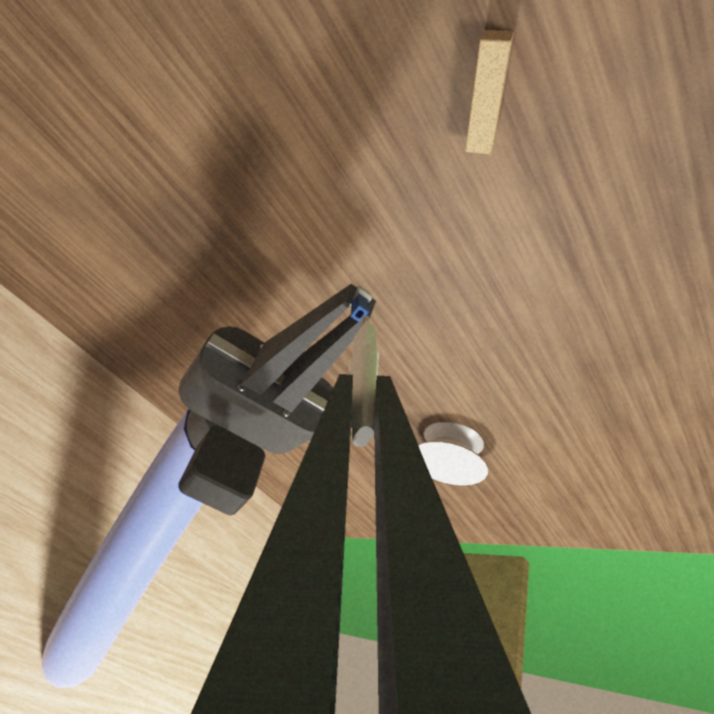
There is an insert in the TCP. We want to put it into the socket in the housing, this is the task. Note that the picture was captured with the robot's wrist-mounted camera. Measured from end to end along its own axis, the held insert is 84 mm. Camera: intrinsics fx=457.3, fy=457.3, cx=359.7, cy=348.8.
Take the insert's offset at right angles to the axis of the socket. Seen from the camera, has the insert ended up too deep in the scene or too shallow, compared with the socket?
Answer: Too shallow
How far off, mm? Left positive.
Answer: -2.2 mm
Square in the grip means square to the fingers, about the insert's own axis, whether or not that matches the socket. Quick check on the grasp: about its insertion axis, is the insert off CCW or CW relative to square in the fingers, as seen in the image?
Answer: CW
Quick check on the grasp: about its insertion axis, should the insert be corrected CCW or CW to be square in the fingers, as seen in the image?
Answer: CCW
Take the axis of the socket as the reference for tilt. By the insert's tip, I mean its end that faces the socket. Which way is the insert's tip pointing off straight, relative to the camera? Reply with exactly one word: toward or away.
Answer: away
